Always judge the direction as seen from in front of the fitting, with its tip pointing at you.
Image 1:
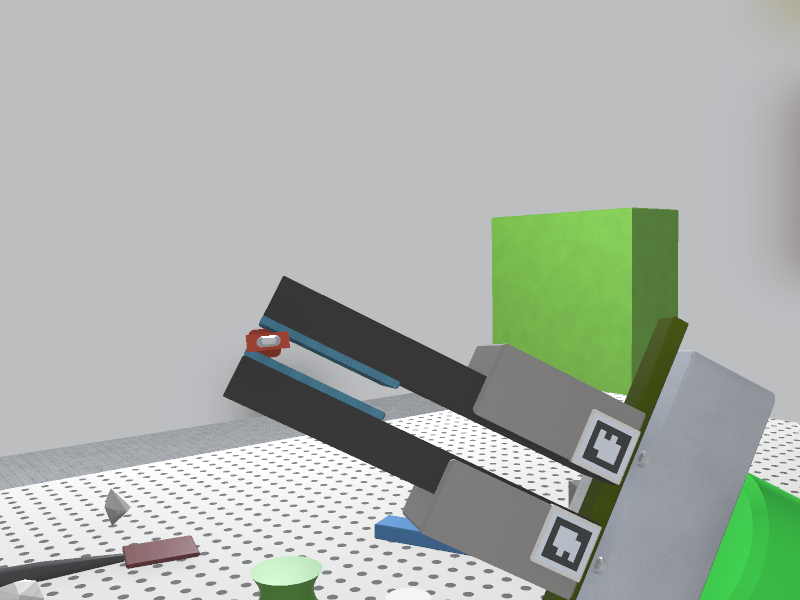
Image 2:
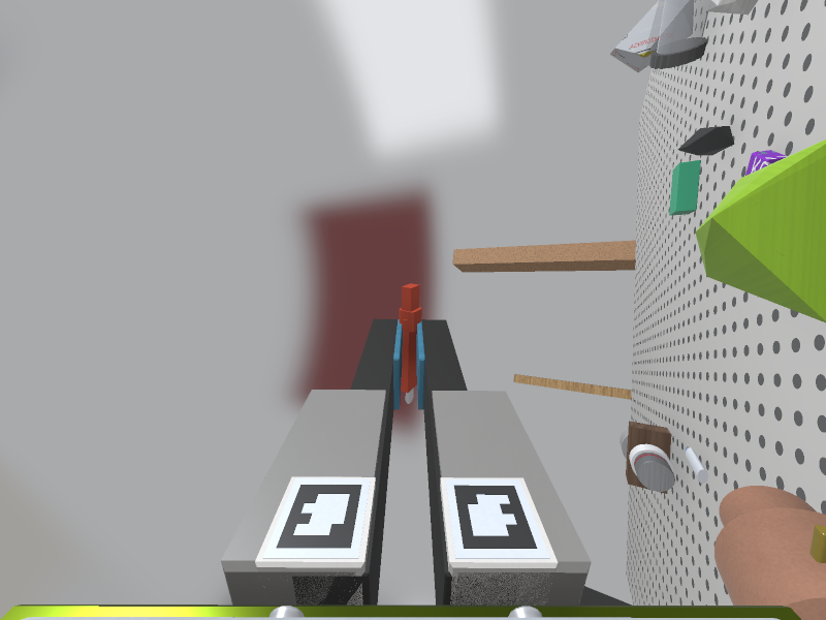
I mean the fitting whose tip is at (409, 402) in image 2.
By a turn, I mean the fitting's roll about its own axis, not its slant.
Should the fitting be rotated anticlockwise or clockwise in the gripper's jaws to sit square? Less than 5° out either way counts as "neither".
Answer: Clockwise
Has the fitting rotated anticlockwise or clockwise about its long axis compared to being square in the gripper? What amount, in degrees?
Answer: Anticlockwise, 32°
